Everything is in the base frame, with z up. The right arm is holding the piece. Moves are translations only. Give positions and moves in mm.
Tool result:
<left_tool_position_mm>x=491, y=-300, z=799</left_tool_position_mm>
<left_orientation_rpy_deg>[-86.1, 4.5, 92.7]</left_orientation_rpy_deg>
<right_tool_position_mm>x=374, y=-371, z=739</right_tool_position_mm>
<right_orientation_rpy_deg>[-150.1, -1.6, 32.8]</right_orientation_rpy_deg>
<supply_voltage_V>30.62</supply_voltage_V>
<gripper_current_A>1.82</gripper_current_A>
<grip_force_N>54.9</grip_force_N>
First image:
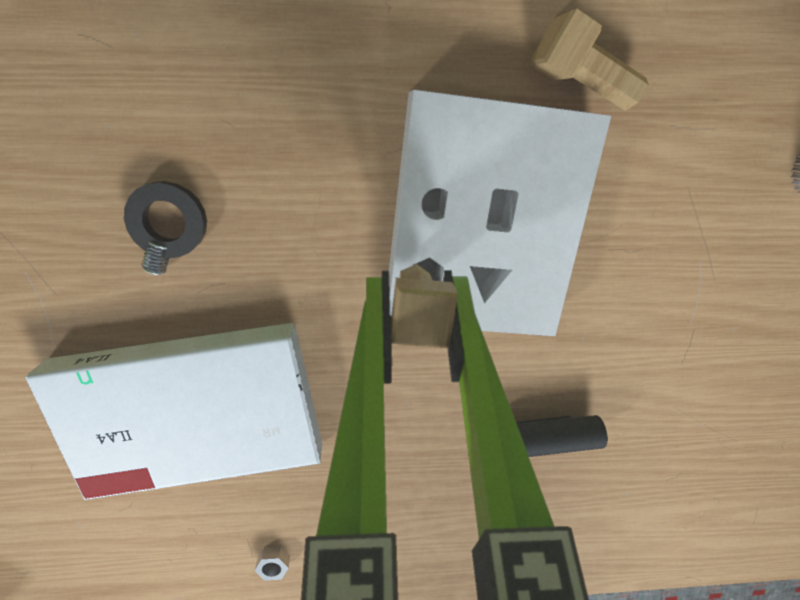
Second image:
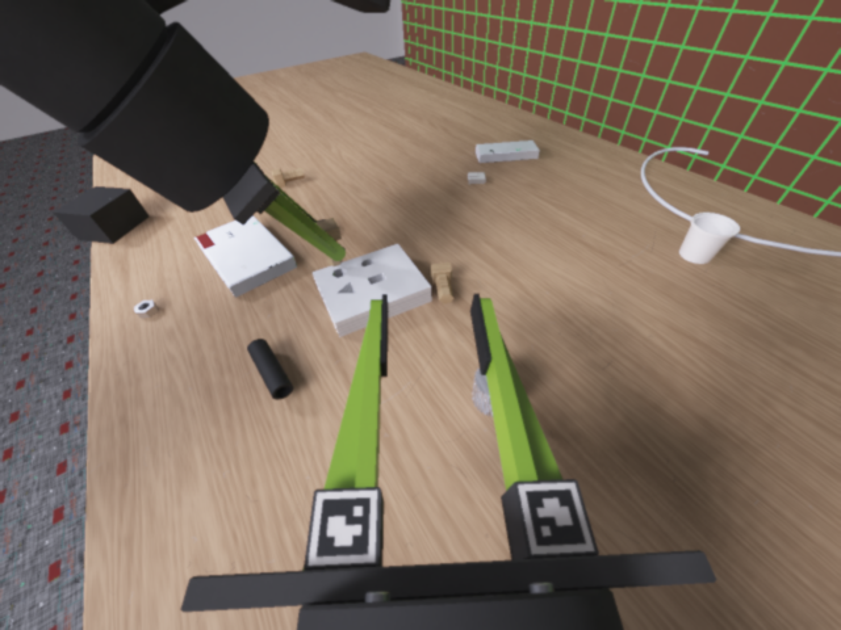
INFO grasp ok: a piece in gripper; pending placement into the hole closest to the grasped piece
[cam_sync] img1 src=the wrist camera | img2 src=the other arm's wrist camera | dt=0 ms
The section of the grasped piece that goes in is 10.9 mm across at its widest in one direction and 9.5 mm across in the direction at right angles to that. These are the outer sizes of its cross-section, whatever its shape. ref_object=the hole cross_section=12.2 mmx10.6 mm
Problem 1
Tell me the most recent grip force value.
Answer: 54.9 N
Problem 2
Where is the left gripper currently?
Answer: x=491, y=-300, z=799
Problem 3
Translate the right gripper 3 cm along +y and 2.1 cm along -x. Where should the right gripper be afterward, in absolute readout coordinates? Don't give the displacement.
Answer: x=353, y=-341, z=739
